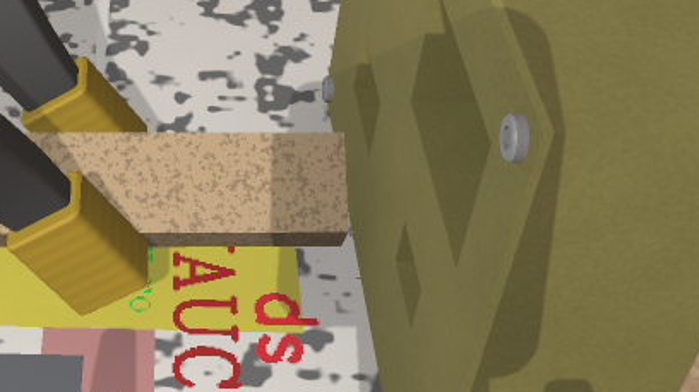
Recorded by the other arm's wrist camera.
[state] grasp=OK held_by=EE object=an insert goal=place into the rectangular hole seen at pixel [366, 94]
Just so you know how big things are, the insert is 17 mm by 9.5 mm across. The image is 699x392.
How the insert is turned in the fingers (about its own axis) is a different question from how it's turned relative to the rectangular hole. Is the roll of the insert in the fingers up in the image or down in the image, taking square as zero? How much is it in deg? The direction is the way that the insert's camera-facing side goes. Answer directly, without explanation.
Down, 31 degrees
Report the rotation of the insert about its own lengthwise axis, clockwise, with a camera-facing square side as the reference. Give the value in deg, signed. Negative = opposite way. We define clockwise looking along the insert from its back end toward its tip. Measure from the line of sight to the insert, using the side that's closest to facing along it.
-16
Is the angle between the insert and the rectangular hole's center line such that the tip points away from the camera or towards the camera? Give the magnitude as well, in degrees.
Towards, 3 degrees
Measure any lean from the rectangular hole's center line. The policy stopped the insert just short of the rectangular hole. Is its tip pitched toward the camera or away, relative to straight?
Its tip is pitched toward the camera.
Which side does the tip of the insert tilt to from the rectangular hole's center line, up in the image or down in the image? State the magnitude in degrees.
Up, 1 degree
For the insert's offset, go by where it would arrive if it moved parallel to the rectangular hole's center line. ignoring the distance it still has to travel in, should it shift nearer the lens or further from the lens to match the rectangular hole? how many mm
further from the lens, 2.4 mm
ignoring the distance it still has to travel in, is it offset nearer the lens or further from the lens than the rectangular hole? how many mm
nearer the lens, 2.4 mm
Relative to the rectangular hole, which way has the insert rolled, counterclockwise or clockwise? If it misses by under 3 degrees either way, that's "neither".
Clockwise
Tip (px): [342, 189]
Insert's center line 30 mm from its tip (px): [163, 190]
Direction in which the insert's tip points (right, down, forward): [1.00, 0.00, 0.05]
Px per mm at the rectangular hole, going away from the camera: 1.2
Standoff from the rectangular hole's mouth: 4.2 mm
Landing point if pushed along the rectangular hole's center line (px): [367, 190]
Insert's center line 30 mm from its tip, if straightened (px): [163, 187]
